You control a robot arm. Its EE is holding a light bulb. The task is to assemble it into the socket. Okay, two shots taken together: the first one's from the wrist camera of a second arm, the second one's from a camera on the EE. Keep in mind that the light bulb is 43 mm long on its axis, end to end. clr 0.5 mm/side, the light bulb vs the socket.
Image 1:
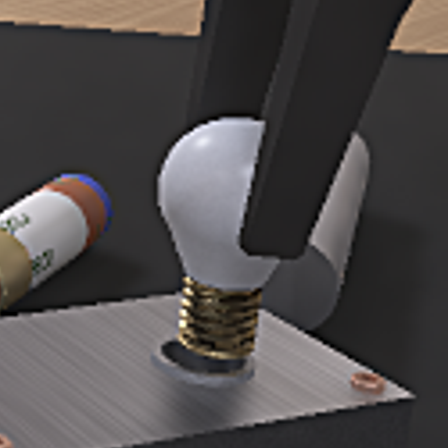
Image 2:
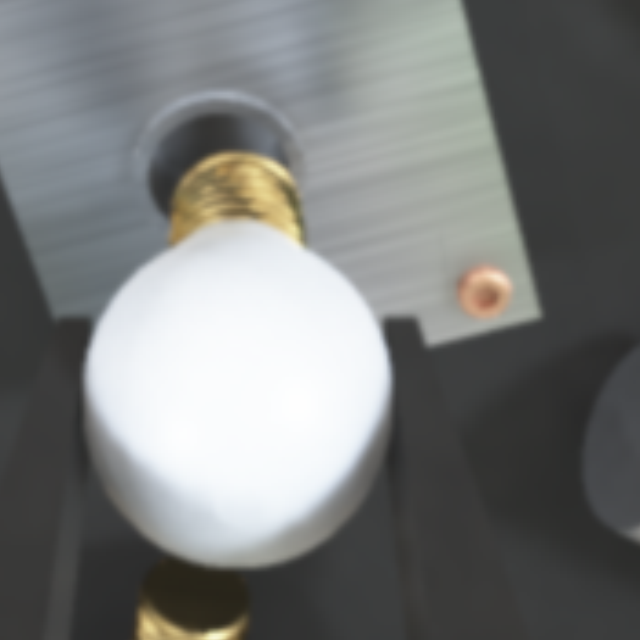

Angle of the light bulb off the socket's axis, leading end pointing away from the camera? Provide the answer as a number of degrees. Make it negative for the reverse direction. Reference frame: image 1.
+1.7

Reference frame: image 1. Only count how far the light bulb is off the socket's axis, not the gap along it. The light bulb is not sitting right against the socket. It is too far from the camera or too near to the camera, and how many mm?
Too far from the camera, by 3.0 mm.
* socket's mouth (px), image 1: (203, 355)
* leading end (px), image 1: (215, 343)
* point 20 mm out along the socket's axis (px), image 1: (216, 253)
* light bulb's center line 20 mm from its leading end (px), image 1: (228, 244)
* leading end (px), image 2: (237, 208)
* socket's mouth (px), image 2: (219, 177)
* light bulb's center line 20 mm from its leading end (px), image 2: (237, 322)
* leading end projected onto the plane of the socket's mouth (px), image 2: (237, 201)
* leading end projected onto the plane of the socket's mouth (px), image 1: (214, 350)
